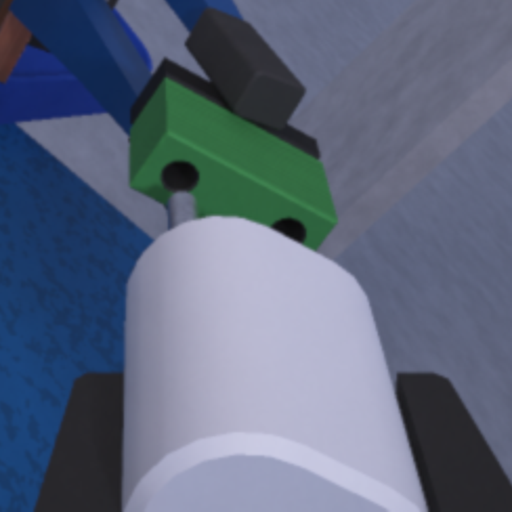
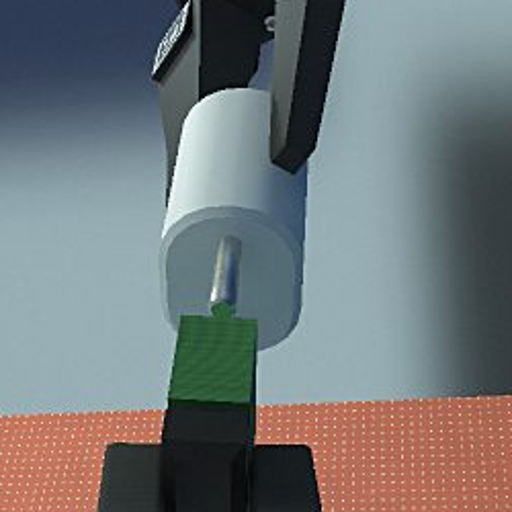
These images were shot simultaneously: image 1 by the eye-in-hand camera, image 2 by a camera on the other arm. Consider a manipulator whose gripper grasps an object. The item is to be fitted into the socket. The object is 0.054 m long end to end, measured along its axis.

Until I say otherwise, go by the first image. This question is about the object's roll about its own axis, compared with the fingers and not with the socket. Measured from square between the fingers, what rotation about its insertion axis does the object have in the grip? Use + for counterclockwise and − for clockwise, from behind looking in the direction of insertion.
-31°
